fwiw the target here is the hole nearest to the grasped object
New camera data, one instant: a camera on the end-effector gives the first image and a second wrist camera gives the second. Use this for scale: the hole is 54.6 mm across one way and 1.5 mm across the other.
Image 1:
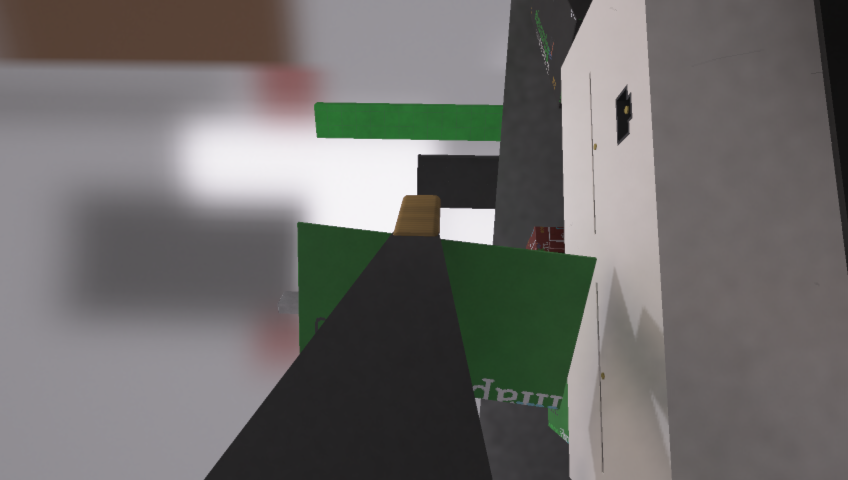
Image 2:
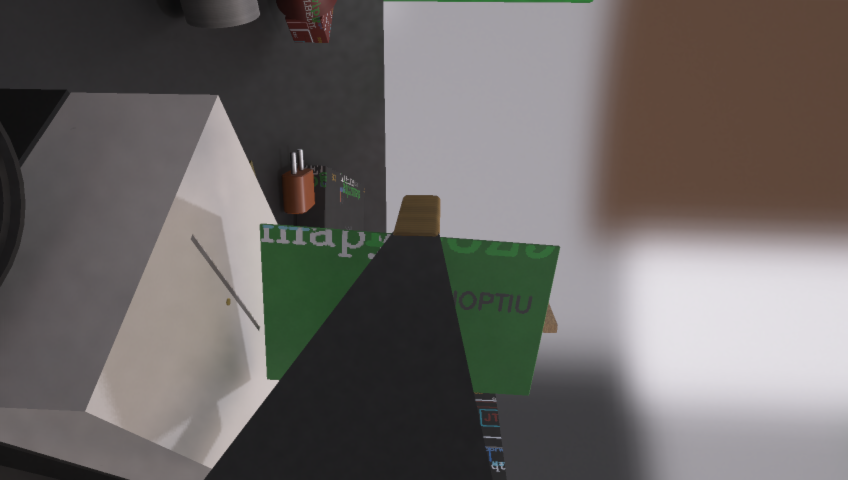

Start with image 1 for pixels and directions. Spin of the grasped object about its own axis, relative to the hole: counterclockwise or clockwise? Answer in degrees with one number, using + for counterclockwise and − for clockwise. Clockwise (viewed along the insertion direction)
-33
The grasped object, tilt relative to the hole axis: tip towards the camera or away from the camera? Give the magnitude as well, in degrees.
0°
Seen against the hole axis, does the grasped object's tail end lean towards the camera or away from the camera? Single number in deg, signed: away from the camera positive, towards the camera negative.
0
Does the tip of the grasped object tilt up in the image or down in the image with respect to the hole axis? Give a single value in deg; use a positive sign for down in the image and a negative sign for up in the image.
6
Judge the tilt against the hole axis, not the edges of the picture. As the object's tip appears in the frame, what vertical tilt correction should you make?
Tip tilted up
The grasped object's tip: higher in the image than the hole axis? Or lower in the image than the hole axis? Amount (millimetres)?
Higher, 10.3 mm
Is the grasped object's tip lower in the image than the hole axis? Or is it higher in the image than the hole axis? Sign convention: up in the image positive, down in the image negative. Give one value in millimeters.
10.3
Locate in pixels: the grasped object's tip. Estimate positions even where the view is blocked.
(577, 338)
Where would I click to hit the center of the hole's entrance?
(599, 374)
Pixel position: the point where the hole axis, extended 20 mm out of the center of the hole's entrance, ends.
(531, 372)
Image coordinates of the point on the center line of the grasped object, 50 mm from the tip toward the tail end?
(412, 317)
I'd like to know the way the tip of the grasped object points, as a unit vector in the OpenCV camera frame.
[0.99, 0.12, -0.06]
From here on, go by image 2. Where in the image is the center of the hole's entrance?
(231, 290)
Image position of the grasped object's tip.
(263, 306)
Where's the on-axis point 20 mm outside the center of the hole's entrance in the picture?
(300, 292)
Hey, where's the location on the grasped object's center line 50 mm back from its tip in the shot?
(428, 317)
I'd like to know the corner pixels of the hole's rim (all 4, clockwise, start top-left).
(194, 236), (259, 325), (258, 329), (192, 241)
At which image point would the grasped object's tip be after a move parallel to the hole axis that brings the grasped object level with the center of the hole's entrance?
(243, 305)
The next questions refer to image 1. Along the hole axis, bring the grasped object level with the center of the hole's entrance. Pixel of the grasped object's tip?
(598, 339)
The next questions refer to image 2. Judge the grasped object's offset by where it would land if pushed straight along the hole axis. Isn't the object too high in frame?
No
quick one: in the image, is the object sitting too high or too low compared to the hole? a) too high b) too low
b
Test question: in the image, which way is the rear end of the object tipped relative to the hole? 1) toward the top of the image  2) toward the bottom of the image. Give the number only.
2
